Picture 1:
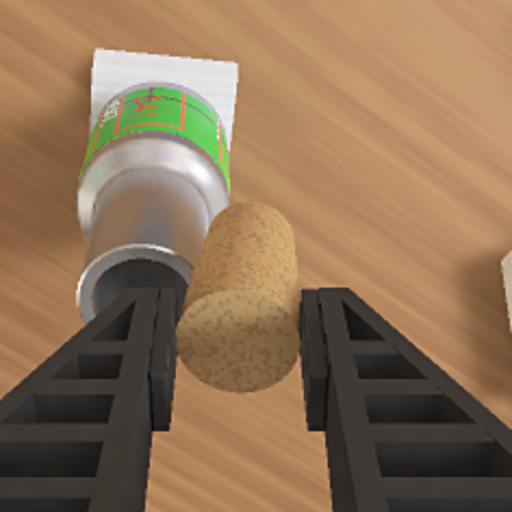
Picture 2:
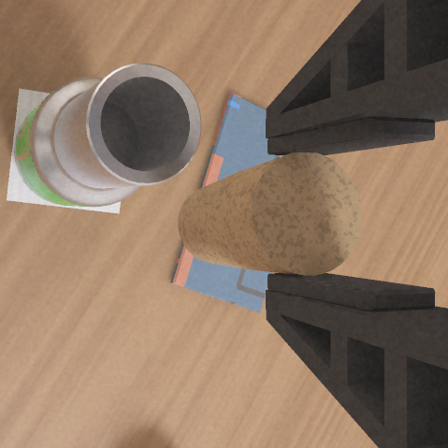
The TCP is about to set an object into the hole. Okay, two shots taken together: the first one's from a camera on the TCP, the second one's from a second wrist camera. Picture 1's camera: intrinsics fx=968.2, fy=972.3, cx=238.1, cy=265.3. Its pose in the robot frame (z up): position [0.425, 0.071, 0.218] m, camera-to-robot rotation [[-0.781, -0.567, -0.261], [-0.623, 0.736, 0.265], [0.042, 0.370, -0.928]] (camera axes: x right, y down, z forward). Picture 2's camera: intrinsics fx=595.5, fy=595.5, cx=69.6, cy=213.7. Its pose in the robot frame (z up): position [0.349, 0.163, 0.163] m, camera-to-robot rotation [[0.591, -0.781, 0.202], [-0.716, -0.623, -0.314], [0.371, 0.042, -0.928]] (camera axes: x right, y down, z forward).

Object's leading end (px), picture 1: (250, 240)
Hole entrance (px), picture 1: (142, 302)
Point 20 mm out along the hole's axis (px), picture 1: (134, 373)
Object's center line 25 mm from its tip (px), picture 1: (239, 328)
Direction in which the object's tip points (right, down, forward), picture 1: [0.07, -0.51, 0.86]
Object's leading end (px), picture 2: (213, 224)
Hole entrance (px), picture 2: (145, 124)
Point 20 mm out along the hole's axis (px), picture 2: (192, 107)
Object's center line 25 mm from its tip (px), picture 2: (293, 214)
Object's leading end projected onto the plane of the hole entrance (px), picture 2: (209, 224)
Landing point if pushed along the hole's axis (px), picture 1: (250, 235)

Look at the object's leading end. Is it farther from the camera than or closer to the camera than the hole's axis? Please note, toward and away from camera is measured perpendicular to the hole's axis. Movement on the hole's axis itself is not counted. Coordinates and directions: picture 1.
Closer

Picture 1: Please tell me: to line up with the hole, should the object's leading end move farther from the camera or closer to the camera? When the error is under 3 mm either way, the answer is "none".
Farther

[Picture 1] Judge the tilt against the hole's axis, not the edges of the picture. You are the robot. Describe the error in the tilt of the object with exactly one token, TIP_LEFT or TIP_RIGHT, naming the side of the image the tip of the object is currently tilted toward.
TIP_RIGHT

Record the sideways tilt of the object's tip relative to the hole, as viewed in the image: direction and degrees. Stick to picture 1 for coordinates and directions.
Right, 5.6°

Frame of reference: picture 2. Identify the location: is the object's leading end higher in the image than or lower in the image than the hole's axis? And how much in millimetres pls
Lower, 19 mm

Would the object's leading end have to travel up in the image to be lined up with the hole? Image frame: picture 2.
Yes
